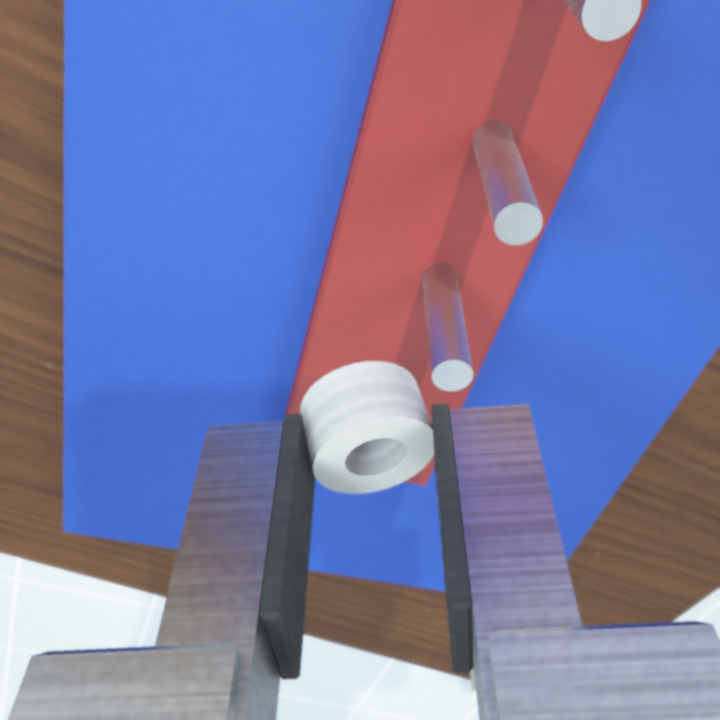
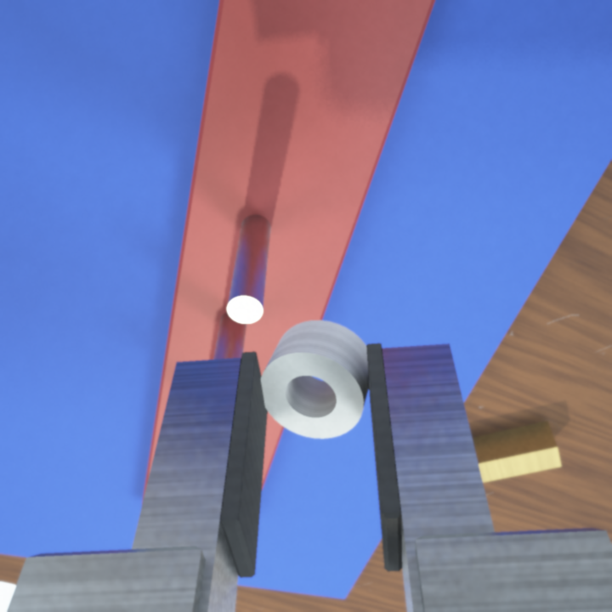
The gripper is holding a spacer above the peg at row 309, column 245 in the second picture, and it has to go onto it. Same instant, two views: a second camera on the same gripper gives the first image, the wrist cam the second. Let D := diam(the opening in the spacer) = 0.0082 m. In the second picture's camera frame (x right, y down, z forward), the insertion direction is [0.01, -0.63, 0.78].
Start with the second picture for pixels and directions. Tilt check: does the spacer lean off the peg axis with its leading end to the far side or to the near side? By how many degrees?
8 deg to the far side
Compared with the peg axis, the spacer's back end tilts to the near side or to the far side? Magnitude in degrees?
8 deg to the near side
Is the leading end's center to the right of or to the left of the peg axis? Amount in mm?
14 mm right
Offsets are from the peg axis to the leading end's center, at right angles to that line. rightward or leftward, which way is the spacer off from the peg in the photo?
rightward
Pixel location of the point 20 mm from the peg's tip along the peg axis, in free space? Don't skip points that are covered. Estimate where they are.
(233, 394)
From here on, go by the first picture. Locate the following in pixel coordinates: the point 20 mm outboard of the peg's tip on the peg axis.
(465, 475)
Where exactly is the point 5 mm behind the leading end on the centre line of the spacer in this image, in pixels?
(367, 429)
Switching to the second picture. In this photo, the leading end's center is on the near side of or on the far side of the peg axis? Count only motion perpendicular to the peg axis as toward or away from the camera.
Far side
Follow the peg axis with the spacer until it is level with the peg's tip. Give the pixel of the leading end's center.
(324, 324)
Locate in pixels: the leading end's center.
(324, 361)
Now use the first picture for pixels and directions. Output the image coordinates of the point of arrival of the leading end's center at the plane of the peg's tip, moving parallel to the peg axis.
(359, 357)
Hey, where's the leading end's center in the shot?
(359, 400)
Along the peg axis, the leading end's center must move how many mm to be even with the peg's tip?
9 mm
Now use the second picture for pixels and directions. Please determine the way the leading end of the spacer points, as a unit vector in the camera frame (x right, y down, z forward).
[0.24, -0.49, 0.84]
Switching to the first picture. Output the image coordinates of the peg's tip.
(452, 375)
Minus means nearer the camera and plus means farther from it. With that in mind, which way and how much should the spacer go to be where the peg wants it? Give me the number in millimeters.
+4 mm
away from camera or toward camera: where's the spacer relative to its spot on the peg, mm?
toward camera, 4 mm
